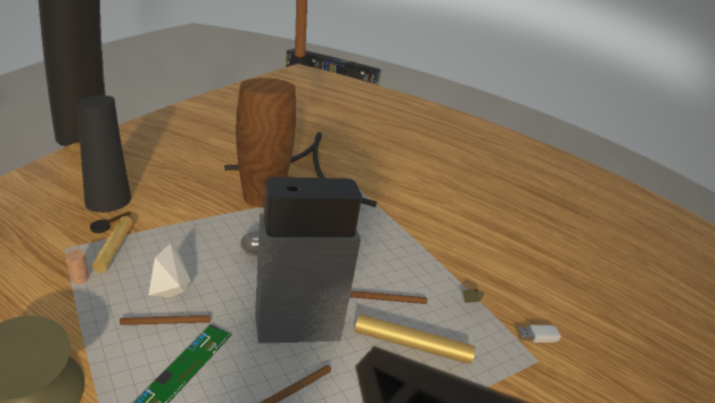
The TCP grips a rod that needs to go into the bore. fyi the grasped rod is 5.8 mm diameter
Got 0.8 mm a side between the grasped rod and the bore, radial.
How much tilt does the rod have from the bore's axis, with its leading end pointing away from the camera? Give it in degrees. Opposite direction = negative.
3.1
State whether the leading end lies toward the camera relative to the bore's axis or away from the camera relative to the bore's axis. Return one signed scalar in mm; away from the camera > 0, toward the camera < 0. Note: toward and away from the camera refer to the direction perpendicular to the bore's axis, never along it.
-3
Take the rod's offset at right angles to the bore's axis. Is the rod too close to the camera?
Yes.
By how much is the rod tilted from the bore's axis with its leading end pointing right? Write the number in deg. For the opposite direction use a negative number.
1.9
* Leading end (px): (299, 56)
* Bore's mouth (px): (292, 188)
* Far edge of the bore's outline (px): (292, 185)
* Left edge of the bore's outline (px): (286, 187)
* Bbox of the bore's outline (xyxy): [286, 185, 298, 191]
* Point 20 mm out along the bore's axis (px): (294, 159)
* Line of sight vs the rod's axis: 73.4°
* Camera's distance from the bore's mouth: 31.9 cm
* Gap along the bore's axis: 85 mm
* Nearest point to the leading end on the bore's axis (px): (303, 55)
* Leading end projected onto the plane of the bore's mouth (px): (289, 190)
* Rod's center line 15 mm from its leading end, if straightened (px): (301, 29)
